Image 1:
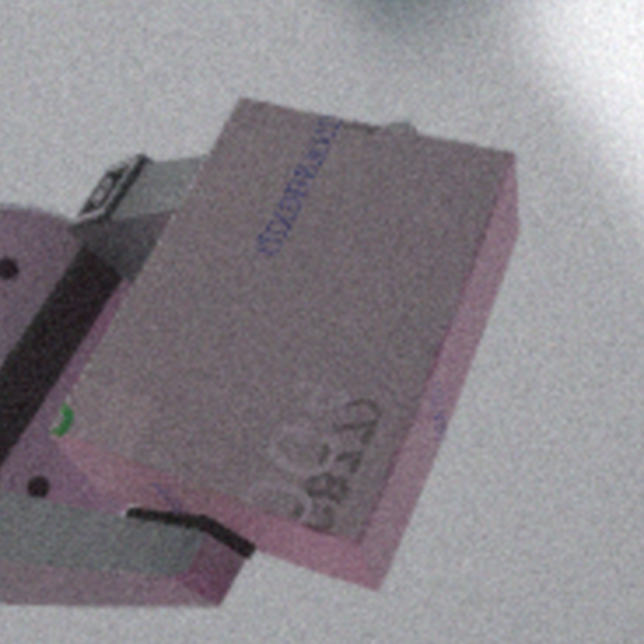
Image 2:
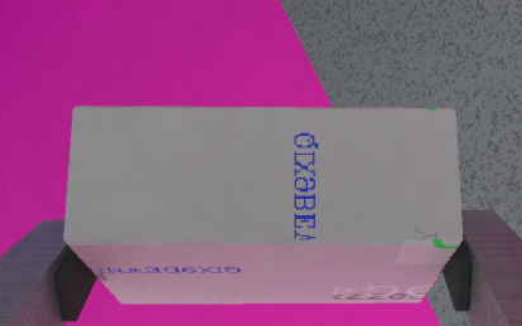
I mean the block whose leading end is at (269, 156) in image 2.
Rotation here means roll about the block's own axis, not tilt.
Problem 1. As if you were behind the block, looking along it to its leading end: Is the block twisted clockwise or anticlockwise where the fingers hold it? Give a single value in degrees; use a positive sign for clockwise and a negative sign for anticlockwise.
2
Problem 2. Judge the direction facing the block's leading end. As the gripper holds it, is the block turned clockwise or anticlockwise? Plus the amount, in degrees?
anticlockwise, 2 deg
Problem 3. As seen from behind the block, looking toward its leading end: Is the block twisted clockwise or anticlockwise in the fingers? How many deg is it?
clockwise, 2 deg
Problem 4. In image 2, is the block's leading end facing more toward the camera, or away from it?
away
